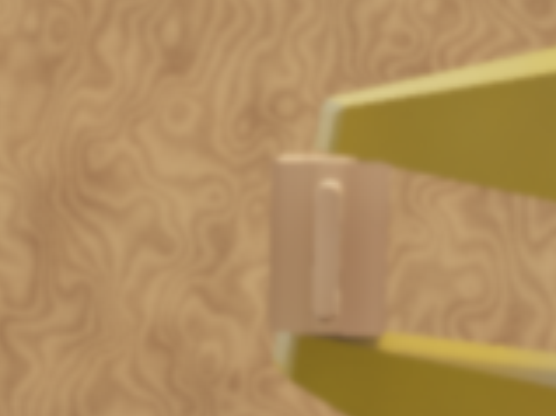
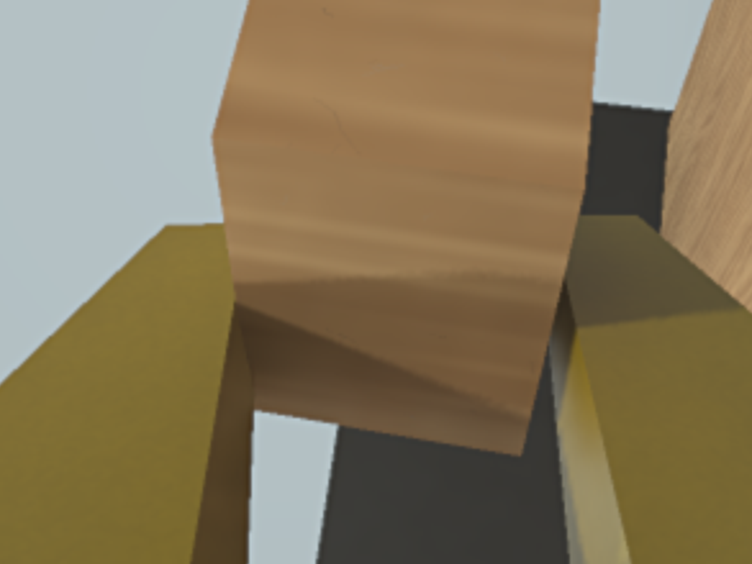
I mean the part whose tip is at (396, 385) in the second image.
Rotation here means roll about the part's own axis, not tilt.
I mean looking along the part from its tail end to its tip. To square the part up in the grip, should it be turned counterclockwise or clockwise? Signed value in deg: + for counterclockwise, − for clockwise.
+9.9
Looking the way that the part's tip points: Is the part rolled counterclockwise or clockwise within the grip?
Clockwise
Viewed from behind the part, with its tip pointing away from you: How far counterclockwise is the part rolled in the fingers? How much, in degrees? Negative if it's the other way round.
-9.9
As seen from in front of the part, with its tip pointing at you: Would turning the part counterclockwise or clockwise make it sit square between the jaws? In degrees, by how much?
Clockwise, 9.9 deg
